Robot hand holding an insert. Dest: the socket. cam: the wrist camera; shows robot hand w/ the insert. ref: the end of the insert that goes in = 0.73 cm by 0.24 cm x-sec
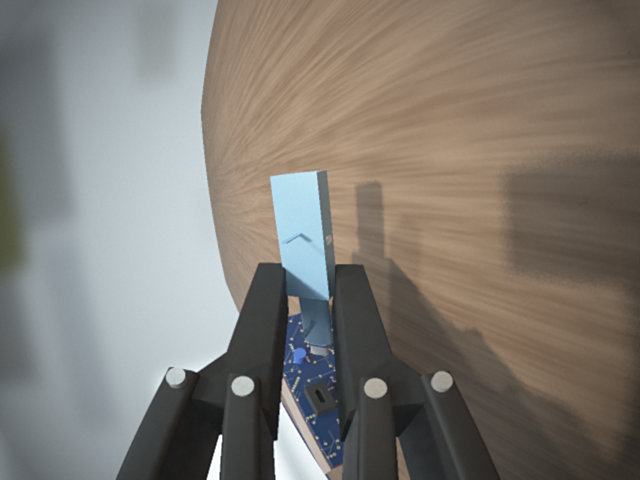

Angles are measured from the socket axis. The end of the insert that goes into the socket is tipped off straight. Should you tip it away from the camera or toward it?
away

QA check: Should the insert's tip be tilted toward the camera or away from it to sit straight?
The tip should be tilted 18° away from the camera.

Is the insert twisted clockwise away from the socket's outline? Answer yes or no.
No

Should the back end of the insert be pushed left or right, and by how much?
Right, 14°

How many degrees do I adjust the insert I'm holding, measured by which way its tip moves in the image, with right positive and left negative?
-14°

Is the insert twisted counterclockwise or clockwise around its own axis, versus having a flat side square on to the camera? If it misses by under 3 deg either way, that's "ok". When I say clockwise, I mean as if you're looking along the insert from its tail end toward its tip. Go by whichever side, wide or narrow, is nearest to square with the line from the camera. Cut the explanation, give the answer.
clockwise

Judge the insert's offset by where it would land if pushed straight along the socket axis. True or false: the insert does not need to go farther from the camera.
True

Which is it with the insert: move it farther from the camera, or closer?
Move it closer to the camera, 6.6 mm.

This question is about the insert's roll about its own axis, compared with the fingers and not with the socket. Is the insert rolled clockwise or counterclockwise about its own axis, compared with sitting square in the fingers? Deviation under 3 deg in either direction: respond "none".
clockwise
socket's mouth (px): (320, 395)
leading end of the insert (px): (320, 353)
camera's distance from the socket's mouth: 13.2 cm
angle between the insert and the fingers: 104 deg
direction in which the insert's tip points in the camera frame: [0.10, 0.96, 0.27]
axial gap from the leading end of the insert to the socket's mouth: 28.7 mm
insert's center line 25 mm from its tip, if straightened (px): (327, 314)
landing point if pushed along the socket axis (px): (314, 382)
